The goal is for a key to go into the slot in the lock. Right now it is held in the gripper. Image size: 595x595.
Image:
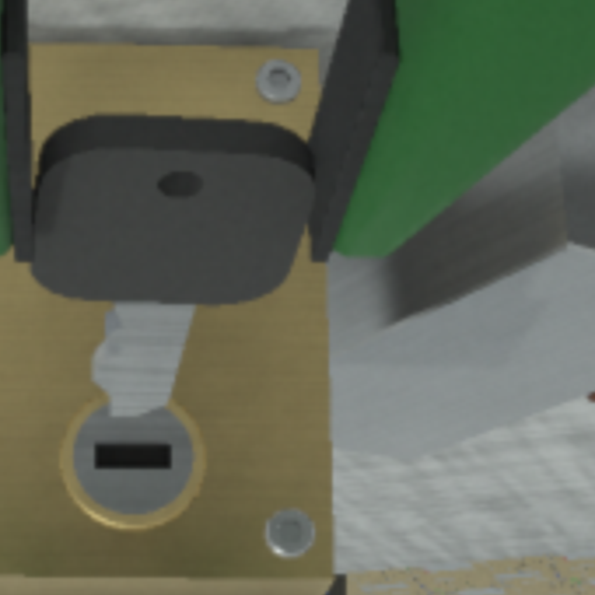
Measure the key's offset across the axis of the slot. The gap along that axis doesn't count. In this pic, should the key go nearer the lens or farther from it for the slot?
Farther
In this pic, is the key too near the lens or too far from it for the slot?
Too near
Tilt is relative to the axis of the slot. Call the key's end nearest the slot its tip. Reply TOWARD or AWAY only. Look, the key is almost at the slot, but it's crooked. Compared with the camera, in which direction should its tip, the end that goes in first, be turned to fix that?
AWAY
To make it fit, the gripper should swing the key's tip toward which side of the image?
Right
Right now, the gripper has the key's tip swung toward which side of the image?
Left
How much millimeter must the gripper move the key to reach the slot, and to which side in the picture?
1.9 mm to the right
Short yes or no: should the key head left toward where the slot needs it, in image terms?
No
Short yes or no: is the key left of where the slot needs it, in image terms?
Yes
